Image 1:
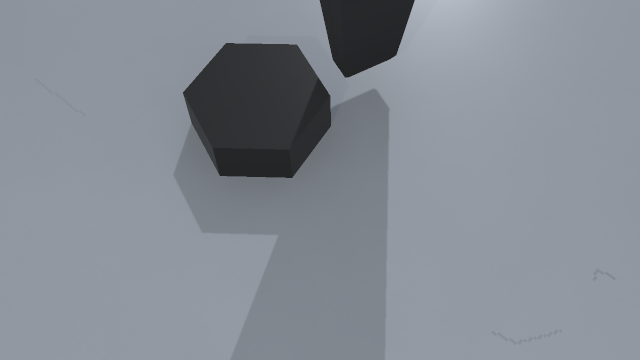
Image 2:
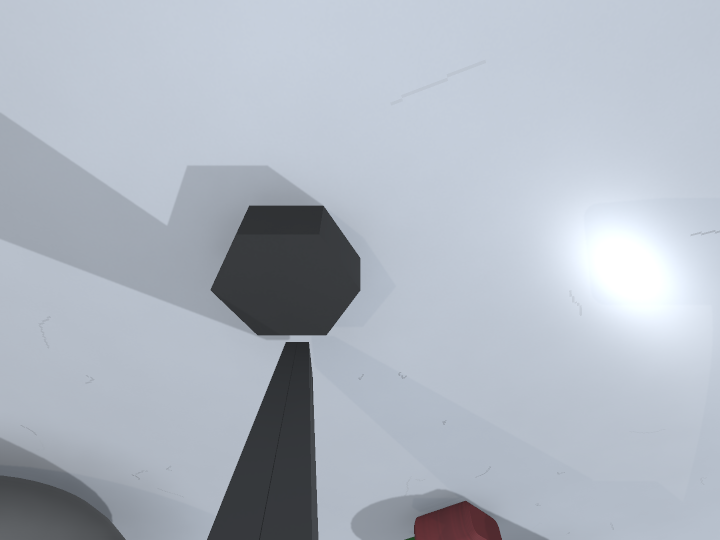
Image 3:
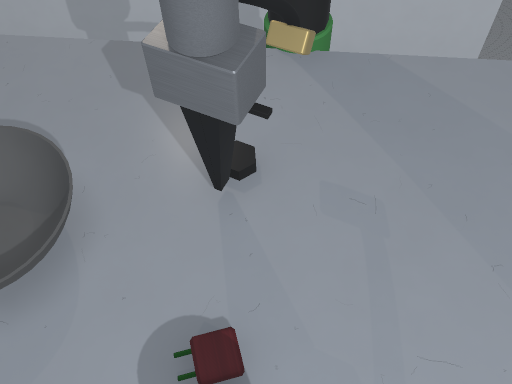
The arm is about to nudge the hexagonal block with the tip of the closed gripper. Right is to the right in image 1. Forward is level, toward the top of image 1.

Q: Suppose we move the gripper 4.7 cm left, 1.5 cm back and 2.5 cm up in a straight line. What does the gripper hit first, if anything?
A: The hexagonal block
